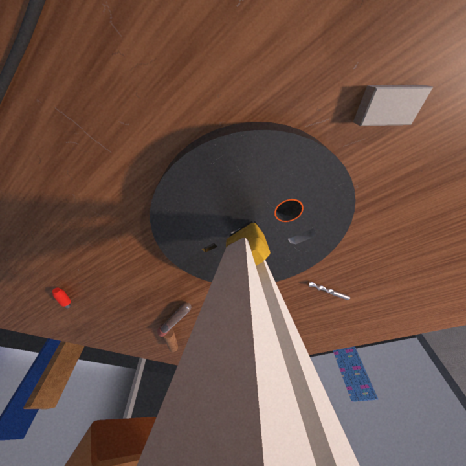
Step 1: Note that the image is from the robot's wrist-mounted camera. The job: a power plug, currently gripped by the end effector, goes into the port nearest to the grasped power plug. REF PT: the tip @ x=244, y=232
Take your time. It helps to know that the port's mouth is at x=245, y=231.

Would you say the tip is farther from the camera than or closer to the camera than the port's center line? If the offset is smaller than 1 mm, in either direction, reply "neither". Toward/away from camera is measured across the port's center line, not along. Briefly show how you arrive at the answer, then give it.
Tip at x=244, y=232, port at x=245, y=231
Gap along the axis ≈ 3.8 mm
Pushed straight in, it lands at x=243, y=228
Its miss has a component of 2.5 px closer to the camera
Scale that way ≈ 0.98 px/mm
Offset = 2.5 / 0.98 = 2.6 mm
=> Closer
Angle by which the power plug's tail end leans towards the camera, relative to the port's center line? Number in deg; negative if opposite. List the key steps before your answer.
If it were straight, the power plug would be seen about 44° from end-on
It's seen about 27° from end-on
Its tail end leans 44 - 27 = 17° closer to the camera, so its tip points farther from the camera
=> 17
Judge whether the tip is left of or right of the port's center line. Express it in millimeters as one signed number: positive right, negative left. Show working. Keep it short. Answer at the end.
Tip at x=244, y=232, port at x=245, y=231
Gap along the axis ≈ 3.8 mm
Pushed straight in, it lands at x=243, y=228
Its miss has a component of 1.8 px left
Scale that way ≈ 1.35 px/mm
Offset = 1.8 / 1.35 = 1.3 mm
=> -1.3
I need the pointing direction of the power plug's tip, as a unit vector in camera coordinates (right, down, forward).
[-0.01, -0.45, 0.89]
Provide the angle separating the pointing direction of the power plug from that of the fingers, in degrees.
17°
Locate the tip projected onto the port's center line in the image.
x=246, y=234
